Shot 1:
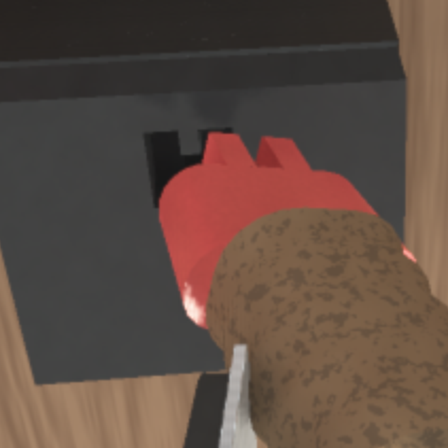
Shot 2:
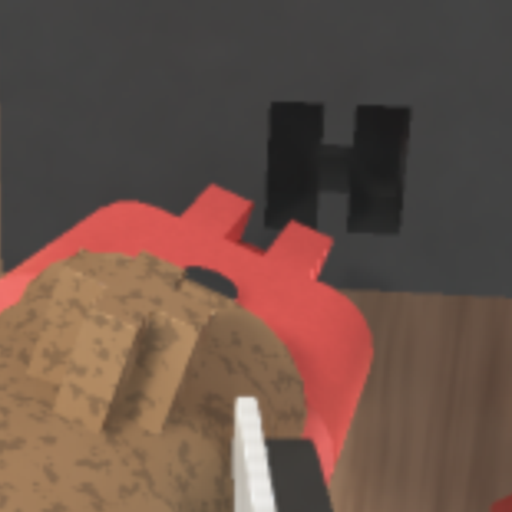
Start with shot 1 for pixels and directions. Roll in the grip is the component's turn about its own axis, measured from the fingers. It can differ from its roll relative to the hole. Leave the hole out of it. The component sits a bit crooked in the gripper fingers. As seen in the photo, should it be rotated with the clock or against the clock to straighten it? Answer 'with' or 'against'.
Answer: against

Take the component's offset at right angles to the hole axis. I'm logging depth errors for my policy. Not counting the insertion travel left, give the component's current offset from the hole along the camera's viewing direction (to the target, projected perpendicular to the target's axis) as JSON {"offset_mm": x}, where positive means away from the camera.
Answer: {"offset_mm": -6.3}

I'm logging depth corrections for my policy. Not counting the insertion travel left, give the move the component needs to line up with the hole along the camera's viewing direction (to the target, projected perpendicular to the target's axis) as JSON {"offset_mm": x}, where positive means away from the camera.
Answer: {"offset_mm": 6.3}

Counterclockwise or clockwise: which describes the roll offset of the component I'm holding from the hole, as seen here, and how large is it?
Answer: Clockwise, 17°.

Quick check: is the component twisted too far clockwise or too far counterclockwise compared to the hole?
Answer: clockwise

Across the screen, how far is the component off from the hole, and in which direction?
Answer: 7.2 mm to the right

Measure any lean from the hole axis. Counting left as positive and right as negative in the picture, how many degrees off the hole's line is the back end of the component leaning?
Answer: -15°
